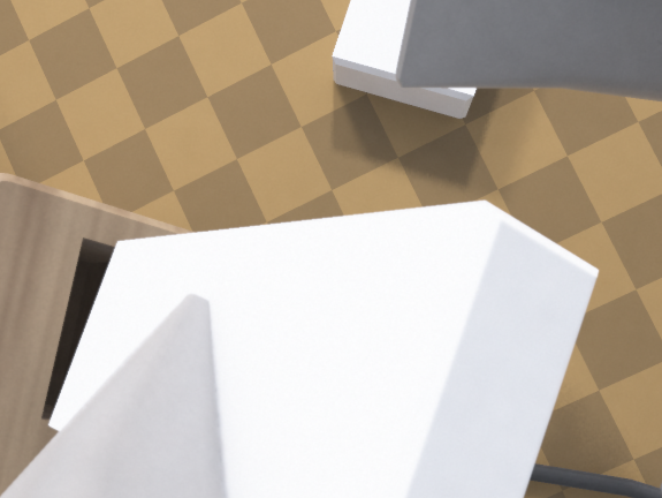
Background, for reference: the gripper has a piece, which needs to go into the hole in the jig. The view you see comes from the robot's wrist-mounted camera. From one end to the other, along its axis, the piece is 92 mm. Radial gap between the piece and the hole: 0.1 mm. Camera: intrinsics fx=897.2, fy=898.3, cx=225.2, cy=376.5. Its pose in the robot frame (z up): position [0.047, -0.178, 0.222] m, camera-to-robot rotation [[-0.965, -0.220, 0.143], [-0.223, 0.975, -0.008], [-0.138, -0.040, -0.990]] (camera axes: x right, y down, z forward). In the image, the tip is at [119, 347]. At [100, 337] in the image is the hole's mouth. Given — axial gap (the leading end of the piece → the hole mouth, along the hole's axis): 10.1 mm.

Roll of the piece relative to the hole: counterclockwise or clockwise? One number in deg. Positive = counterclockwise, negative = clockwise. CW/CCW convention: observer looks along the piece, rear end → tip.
-7.9
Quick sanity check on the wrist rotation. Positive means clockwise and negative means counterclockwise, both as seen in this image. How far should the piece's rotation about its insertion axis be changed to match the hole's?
-7.9°
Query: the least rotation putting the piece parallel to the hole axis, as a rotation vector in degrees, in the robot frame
[0, 0, 0]
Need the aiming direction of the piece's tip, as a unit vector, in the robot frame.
[0.58, 0.00, -0.81]
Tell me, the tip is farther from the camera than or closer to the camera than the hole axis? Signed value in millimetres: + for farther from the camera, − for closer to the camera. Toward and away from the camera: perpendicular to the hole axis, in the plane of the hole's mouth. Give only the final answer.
+0.2
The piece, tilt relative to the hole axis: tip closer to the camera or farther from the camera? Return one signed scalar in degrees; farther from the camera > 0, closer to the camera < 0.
0.0
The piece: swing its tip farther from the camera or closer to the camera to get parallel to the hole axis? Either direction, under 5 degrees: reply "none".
none
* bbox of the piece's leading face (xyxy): [55, 250, 180, 441]
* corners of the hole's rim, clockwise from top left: [82, 237], [157, 259], [117, 433], [41, 419]
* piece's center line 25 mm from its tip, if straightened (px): [176, 358]
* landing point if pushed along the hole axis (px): [100, 343]
